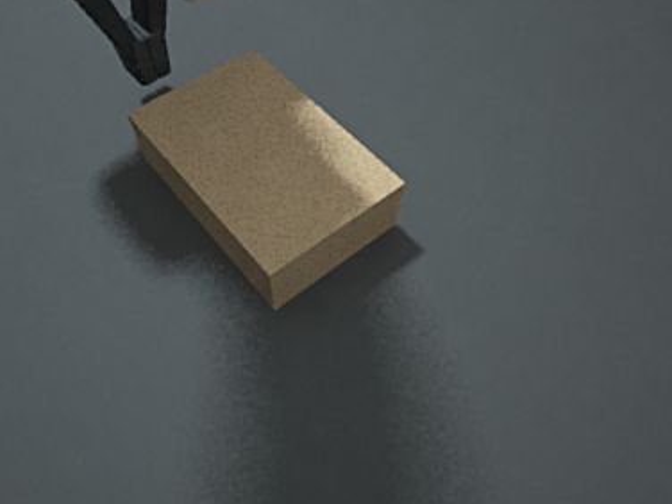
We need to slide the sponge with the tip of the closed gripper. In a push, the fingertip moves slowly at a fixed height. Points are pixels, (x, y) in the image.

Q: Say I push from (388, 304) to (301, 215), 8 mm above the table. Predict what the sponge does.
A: It slides along with almost no turn.
